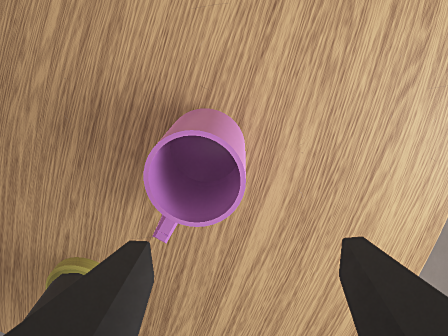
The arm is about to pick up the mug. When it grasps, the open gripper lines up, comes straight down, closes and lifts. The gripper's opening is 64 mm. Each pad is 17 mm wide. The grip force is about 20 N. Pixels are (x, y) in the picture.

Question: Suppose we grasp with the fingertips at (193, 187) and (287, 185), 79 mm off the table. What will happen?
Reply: It's held firmly, and lifts cleanly.
